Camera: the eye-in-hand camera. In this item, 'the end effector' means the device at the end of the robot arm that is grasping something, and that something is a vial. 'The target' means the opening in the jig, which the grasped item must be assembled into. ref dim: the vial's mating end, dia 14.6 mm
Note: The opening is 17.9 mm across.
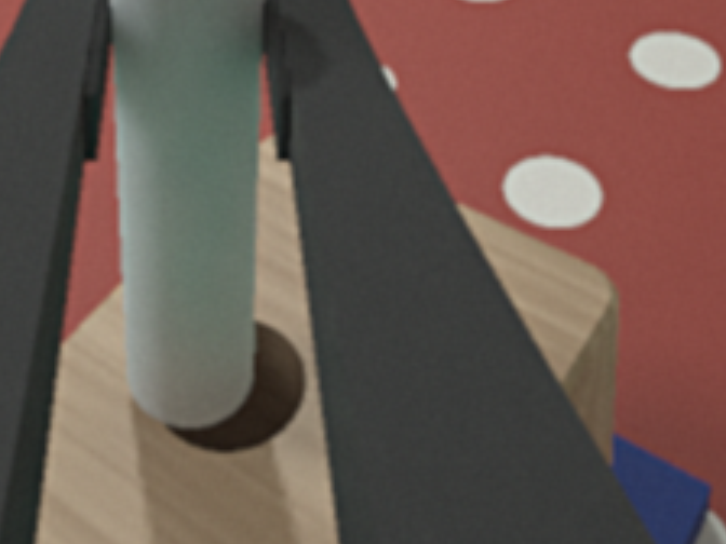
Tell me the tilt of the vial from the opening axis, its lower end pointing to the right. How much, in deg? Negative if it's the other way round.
-5

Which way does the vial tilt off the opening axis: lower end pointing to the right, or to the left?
left

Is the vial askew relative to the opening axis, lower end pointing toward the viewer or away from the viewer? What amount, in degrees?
4° away

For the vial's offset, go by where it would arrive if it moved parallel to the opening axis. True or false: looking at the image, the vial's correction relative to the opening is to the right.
True

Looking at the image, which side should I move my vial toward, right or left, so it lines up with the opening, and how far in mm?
Right, 4.4 mm

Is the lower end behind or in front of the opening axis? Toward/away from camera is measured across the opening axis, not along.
behind

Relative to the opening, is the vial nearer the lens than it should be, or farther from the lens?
Farther
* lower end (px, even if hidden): (189, 373)
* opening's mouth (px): (228, 381)
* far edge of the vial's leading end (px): (183, 324)
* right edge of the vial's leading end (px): (245, 367)
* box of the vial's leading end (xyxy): [133, 324, 246, 426]
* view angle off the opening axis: 39°

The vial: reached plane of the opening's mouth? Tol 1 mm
yes
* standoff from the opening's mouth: 0.9 mm
